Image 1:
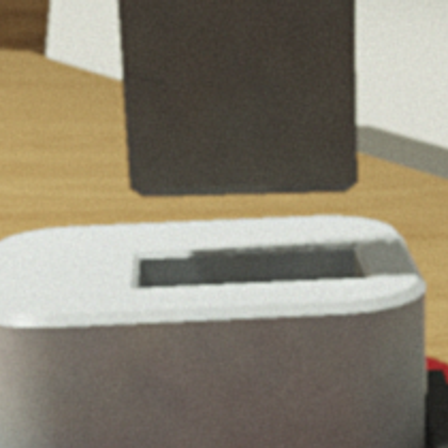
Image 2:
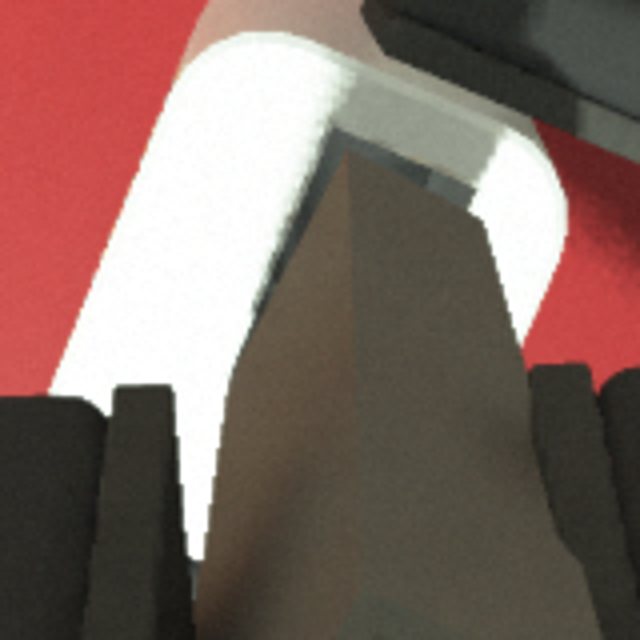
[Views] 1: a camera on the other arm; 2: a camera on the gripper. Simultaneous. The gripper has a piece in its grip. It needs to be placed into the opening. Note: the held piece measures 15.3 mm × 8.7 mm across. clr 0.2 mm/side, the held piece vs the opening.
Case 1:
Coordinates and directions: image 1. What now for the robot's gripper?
Turn the piece 4° counterclockwise, as seen from its back end. Then slide it straight in.

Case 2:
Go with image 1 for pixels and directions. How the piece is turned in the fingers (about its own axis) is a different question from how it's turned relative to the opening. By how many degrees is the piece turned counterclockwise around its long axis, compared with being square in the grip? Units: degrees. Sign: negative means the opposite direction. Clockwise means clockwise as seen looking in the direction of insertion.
-30
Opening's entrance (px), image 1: (249, 264)
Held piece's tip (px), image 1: (246, 183)
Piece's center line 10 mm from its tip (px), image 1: (240, 34)
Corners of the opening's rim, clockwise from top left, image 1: (139, 253), (354, 243), (367, 277), (136, 287)
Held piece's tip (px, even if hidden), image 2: (354, 300)
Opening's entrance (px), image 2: (354, 281)
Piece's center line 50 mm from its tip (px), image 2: (363, 530)
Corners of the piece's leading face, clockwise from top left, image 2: (353, 166), (464, 223), (355, 431), (245, 376)
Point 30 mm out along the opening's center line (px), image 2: (358, 394)
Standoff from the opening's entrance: 5.7 mm
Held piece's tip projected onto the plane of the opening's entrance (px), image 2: (354, 281)
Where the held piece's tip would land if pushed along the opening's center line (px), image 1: (249, 264)
